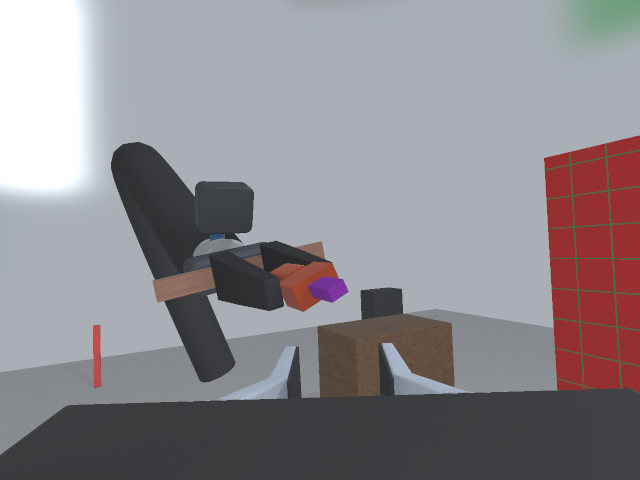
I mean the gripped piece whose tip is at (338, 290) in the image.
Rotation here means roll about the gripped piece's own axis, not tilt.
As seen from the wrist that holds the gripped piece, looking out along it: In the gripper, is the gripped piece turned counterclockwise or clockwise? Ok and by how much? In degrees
15.1° clockwise
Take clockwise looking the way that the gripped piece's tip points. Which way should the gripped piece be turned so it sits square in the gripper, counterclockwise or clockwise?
Counterclockwise
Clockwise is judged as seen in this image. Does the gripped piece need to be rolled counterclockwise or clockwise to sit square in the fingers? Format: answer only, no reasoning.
Clockwise
